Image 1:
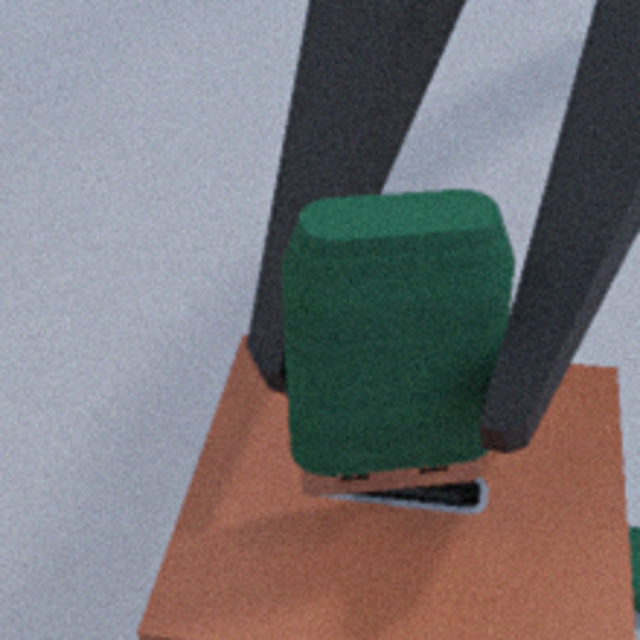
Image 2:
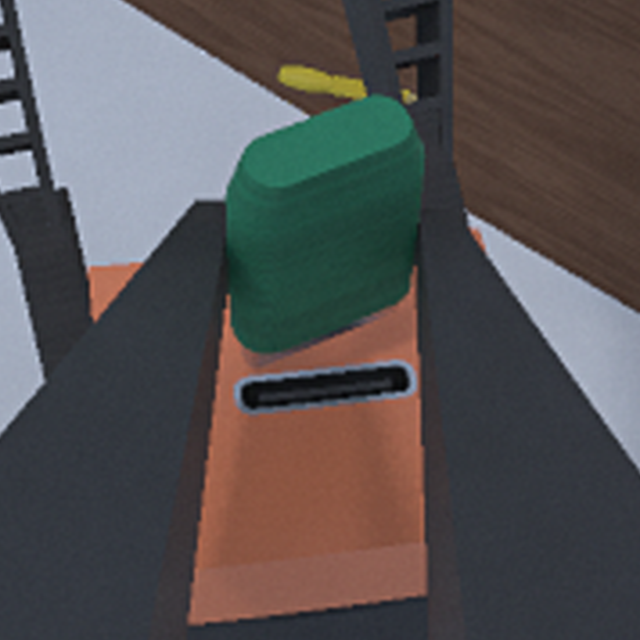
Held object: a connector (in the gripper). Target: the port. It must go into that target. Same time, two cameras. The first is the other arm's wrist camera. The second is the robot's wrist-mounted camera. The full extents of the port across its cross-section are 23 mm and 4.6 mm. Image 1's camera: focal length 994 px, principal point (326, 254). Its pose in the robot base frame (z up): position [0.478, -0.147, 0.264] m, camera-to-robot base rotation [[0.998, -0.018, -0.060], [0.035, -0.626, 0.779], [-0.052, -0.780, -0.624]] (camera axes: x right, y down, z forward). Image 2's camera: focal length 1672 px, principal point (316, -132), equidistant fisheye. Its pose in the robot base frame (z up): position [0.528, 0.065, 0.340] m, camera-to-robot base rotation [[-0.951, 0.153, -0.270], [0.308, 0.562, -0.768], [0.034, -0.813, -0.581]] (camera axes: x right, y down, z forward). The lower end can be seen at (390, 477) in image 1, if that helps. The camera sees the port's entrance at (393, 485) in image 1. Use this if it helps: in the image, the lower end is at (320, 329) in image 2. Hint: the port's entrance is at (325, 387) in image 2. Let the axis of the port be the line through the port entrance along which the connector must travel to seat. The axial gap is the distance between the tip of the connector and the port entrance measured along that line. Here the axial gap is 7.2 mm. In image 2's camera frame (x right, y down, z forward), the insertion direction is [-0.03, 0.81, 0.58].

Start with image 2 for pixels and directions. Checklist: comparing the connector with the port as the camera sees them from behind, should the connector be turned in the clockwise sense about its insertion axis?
Yes
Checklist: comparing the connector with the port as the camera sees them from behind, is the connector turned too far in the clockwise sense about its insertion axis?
No
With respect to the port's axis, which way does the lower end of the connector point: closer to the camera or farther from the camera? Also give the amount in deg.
farther, 5°
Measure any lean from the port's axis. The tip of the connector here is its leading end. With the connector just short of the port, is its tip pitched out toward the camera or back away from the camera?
Back away from the camera
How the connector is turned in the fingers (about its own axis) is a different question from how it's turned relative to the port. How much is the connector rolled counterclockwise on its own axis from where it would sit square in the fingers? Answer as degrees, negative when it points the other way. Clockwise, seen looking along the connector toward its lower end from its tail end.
29
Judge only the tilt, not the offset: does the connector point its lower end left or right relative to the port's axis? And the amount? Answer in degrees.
right, 1°
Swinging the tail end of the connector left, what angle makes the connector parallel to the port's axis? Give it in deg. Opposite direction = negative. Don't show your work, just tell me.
-1
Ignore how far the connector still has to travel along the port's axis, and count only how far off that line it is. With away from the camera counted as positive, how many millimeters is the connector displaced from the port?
4.3 mm
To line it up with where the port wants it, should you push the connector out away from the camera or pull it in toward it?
Pull in
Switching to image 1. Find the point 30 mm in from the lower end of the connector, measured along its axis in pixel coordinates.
(397, 285)
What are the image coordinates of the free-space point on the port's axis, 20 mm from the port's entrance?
(392, 380)
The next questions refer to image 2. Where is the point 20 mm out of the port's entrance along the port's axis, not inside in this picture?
(331, 293)
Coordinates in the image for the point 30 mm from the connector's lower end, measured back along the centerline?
(325, 190)
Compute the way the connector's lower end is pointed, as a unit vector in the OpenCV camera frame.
[-0.02, 0.76, 0.65]
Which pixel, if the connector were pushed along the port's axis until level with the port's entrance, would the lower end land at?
(318, 362)
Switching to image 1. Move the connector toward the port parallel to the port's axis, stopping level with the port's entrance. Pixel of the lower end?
(391, 513)
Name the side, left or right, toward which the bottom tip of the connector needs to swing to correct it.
right
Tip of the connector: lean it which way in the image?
Right
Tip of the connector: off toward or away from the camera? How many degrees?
Toward, 4°
